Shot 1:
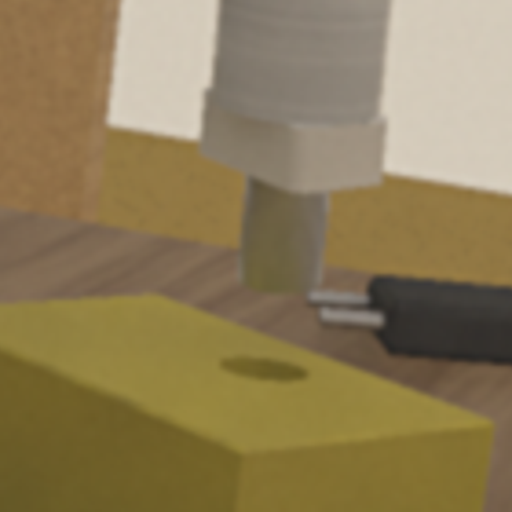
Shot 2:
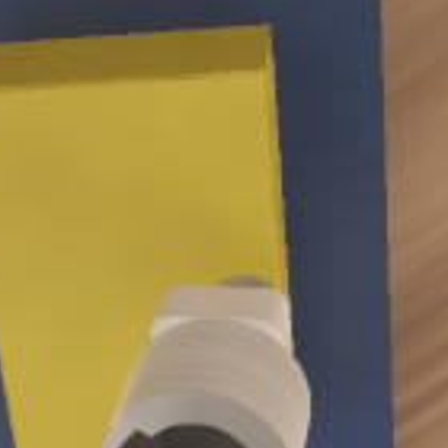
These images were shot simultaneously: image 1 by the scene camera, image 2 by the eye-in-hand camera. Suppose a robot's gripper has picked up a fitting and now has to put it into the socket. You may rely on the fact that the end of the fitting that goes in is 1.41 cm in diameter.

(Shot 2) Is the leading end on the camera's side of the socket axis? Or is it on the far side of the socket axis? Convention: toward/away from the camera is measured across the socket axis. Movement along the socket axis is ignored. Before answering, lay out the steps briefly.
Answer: Shot 2: leading end at (245, 311), socket at (188, 352)
Shot 1: leading end at (278, 282), socket at (263, 369)
Let g be the gap along the axis, d the offset away from shot 2's camera, and s the offset to the right in shot 2
s ≈ 8.8 mm
In shot 2 it looks -8.5 mm out along the axis: 0.42 g + 0.91 d - 0.03 s = -8.5
In shot 1 it looks 14.6 mm out along the axis: 0.97 g - 0.2 d + 0.12 s = 14.6
Solving: g = 11.0 mm, d = -14.1 mm
So: Camera's side

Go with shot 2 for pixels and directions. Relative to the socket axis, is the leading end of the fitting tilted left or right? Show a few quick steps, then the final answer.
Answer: Leading end at (245, 311)
30 mm back along its center line: (220, 398)
If it were straight, that would be at (237, 389)
The difference has a component of 15.3 px left
At about 6.52 px/mm, that's 15.3 / 6.52 = 2.3 mm
Its tail end leans asin(2.3 / 30) = 4° that way, so its leading end points right
So: Right

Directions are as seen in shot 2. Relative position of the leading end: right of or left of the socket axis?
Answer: Right

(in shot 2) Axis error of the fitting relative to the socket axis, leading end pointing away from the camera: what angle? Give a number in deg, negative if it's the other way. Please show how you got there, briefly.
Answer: Leading end at (245, 311)
30 mm back along its center line: (220, 398)
If it were straight, that would be at (237, 389)
The difference has a component of 12.5 px away from the camera
At about 5.88 px/mm, that's 12.5 / 5.88 = 2.1 mm
Its tail end leans asin(2.1 / 30) = 4° that way, so its leading end points towards the camera
So: -4
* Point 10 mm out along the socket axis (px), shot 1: (271, 308)
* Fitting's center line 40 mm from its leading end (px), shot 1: (300, 48)
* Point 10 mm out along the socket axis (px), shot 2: (184, 376)
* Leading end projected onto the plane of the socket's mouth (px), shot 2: (248, 286)
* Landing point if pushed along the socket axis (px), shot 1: (270, 346)
